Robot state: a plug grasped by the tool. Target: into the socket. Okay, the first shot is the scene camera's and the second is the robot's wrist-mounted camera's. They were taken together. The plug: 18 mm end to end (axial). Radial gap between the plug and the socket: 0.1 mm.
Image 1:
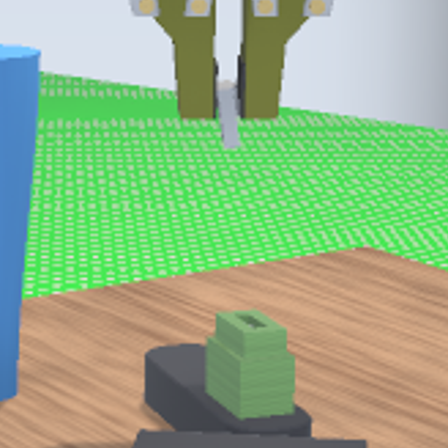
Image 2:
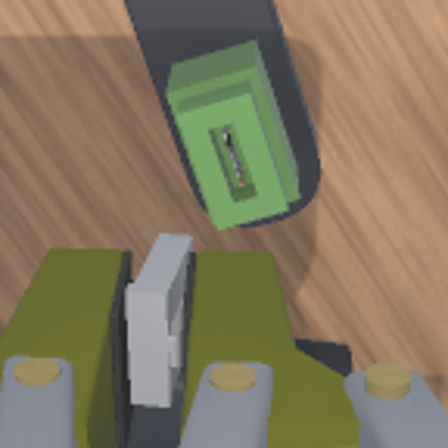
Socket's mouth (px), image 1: (250, 321)
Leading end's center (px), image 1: (231, 143)
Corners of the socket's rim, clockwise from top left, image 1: (234, 315), (248, 314), (267, 326), (253, 328)
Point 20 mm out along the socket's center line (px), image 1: (252, 256)
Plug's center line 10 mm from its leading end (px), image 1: (226, 110)
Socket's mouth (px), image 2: (233, 163)
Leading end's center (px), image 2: (177, 282)
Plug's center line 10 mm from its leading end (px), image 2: (161, 319)
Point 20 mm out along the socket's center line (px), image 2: (231, 209)
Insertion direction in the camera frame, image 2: [-0.01, -0.25, 0.97]
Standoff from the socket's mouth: 54 mm
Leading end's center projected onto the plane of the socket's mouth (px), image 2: (195, 139)
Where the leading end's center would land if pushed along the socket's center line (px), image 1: (227, 316)

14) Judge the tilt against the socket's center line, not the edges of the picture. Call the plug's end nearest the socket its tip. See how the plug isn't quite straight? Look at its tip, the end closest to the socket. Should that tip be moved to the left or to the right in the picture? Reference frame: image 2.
Left

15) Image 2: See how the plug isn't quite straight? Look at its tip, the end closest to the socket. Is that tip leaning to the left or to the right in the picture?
Right

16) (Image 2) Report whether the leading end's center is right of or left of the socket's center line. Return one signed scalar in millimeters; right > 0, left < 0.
-7

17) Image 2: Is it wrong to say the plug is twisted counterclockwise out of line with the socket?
Yes

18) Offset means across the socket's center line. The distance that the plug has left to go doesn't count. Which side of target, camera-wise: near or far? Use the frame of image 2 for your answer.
Near.

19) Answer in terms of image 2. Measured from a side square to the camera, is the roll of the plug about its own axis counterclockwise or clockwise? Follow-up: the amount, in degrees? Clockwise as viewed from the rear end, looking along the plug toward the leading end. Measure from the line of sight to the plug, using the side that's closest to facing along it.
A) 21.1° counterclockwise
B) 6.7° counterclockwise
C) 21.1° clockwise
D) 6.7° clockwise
A

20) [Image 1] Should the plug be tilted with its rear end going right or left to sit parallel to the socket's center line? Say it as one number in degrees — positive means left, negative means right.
-8.3

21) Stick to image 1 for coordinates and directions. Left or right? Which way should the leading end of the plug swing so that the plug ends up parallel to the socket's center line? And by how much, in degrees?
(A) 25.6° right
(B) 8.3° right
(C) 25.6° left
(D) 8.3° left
D
